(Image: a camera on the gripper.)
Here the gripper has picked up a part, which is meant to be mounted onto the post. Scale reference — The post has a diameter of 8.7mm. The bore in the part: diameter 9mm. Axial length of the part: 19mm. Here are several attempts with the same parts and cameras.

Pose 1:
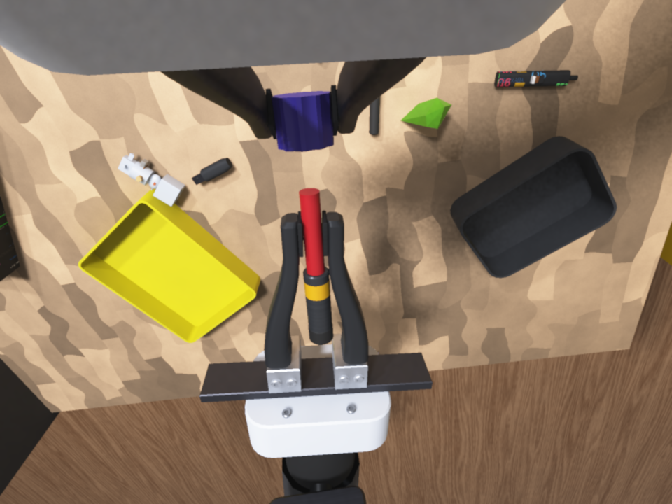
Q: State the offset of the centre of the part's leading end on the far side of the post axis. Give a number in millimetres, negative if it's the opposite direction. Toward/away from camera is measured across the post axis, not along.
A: 2
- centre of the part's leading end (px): (306, 145)
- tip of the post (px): (309, 191)
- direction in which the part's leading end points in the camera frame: [0.07, 0.88, 0.47]

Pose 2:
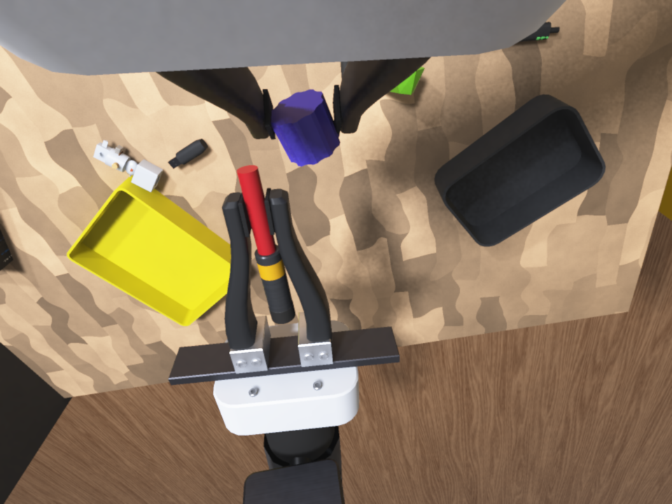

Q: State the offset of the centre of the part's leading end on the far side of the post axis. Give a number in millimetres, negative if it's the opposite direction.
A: 0
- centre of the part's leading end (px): (314, 147)
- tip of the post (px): (247, 169)
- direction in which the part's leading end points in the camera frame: [0.34, 0.60, 0.72]

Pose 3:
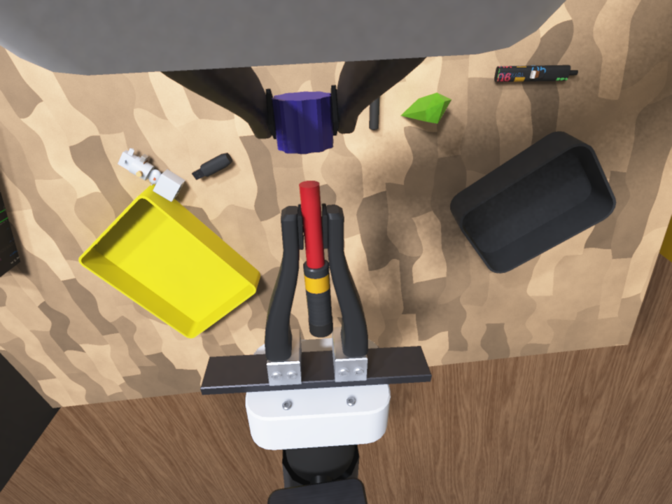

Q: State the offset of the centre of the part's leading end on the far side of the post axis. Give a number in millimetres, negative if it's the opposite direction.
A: 0
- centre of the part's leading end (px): (306, 146)
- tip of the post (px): (309, 184)
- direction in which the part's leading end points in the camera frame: [0.04, 0.85, 0.52]

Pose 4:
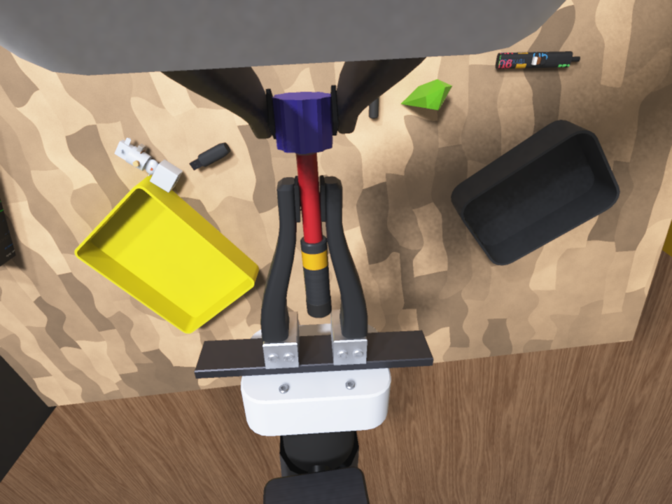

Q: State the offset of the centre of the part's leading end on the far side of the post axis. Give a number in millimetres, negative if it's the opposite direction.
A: -2
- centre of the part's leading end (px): (305, 146)
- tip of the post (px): (306, 152)
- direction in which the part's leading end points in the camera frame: [0.02, 0.86, 0.51]

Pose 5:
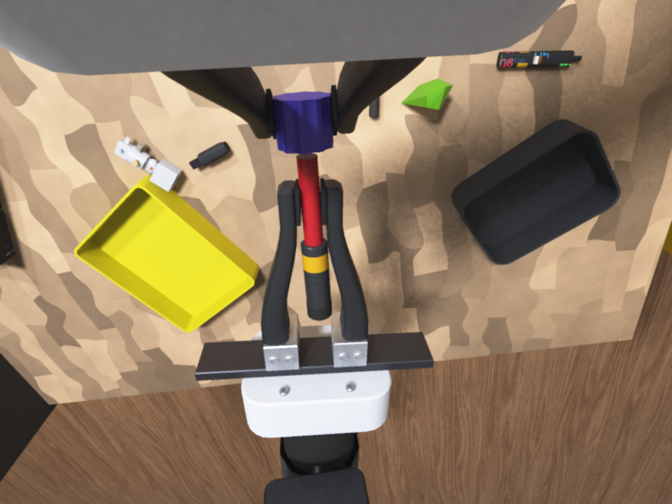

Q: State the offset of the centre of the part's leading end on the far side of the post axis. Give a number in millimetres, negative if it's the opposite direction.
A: 0
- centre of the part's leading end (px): (306, 146)
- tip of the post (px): (306, 156)
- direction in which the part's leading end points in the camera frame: [0.04, 0.85, 0.52]

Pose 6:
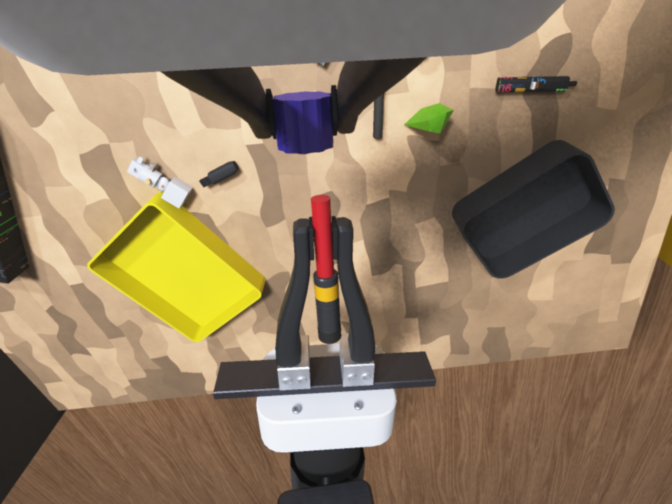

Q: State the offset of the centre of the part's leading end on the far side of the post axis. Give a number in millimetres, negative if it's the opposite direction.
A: -4
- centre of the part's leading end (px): (306, 146)
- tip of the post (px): (320, 198)
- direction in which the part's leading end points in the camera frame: [0.04, 0.85, 0.52]

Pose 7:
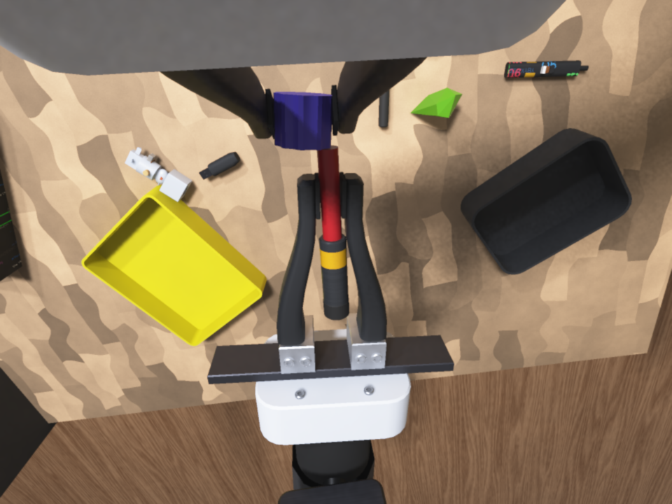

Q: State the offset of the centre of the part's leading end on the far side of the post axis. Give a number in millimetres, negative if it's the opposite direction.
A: -1
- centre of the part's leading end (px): (303, 145)
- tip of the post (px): (327, 147)
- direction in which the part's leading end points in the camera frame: [-0.05, 0.90, 0.44]

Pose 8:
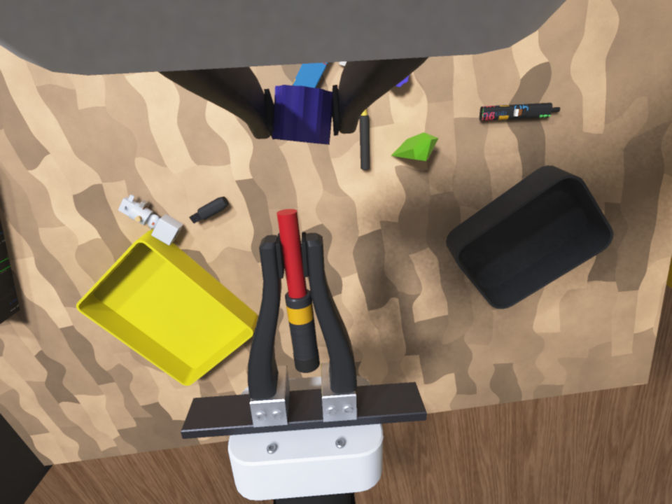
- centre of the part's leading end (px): (301, 141)
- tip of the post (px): (286, 211)
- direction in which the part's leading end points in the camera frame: [-0.10, 0.95, 0.29]
